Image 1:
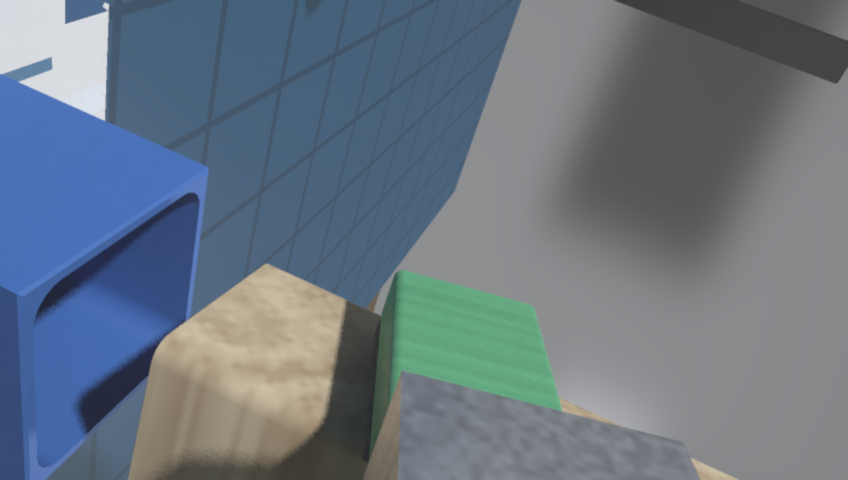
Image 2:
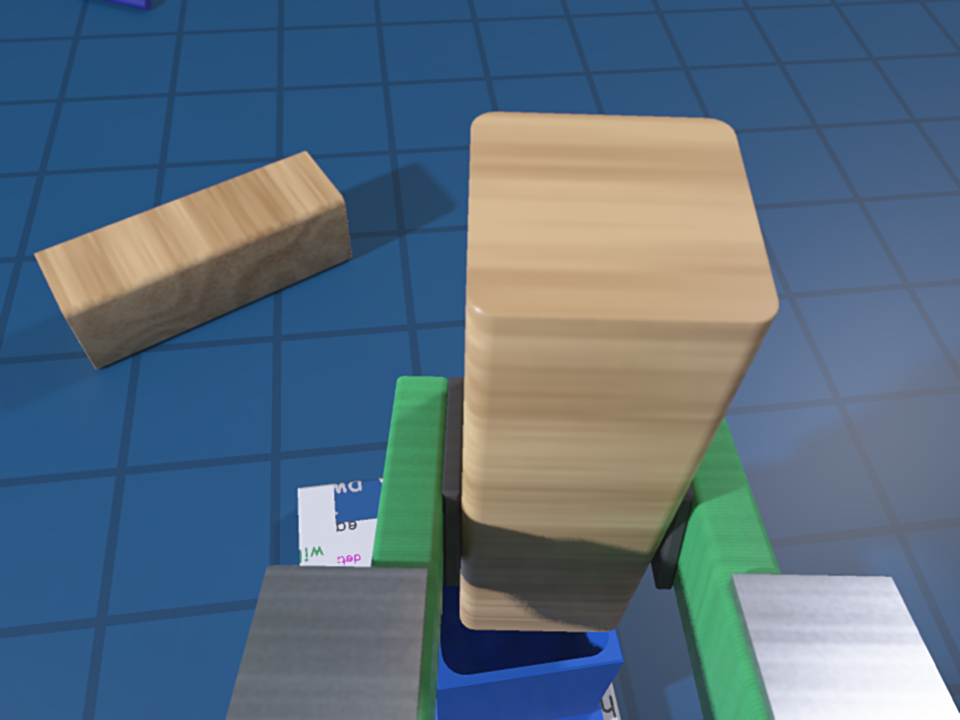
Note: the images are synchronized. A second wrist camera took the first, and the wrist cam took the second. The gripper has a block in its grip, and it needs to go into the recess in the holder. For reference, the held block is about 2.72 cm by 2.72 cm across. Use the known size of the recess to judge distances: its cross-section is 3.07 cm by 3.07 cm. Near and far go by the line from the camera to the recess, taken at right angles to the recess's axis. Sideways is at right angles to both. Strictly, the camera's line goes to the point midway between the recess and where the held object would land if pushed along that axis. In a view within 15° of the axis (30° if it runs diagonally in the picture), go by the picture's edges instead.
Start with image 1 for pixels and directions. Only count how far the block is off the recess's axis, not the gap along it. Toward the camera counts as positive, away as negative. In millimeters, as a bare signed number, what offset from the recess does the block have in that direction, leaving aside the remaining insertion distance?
-2.8
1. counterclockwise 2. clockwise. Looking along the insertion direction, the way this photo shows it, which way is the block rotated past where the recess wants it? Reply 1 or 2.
2
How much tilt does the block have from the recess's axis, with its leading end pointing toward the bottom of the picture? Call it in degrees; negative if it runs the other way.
0
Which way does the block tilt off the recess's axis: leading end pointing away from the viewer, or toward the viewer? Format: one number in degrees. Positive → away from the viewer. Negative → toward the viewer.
+1
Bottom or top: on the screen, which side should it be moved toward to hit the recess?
top
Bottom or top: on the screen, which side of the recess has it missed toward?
bottom
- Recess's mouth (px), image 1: x=123, y=325
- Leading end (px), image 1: x=200, y=380
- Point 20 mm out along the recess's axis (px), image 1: x=255, y=390
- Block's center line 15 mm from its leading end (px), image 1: x=300, y=429
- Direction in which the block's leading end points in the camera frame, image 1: [-0.91, -0.40, 0.16]
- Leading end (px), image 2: x=538, y=553
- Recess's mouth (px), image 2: x=515, y=582
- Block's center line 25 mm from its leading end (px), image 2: x=551, y=489
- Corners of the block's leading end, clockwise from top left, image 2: x=463, y=483, x=608, y=486, x=621, y=632, x=459, y=629
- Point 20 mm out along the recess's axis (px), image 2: x=523, y=539
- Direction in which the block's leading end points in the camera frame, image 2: [-0.03, 0.58, 0.81]
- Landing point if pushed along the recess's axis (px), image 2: x=532, y=579
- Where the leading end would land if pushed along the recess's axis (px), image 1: x=123, y=342
